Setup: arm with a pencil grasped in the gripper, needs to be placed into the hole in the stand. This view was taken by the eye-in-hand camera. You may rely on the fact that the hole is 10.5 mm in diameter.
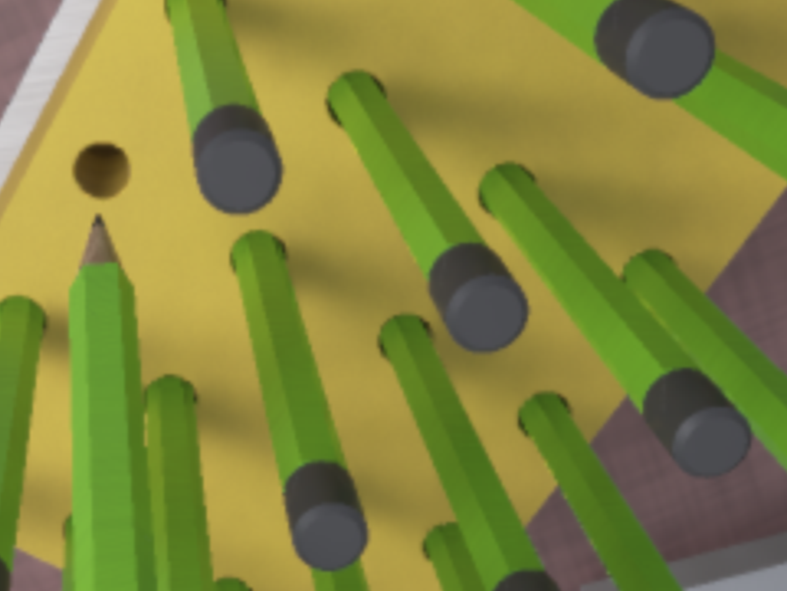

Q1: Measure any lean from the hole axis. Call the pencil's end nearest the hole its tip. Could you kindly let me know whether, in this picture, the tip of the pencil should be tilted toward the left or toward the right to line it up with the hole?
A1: The tip should be tilted toward the right.
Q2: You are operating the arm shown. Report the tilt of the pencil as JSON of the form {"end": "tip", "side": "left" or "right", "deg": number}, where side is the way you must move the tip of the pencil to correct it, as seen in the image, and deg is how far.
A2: {"end": "tip", "side": "right", "deg": 2}
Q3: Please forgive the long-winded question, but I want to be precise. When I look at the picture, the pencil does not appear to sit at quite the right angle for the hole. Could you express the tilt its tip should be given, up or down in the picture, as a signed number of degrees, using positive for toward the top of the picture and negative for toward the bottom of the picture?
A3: -14°
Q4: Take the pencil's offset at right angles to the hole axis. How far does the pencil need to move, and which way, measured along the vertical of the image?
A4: 4.7 mm toward the bottom
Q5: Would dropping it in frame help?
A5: Yes
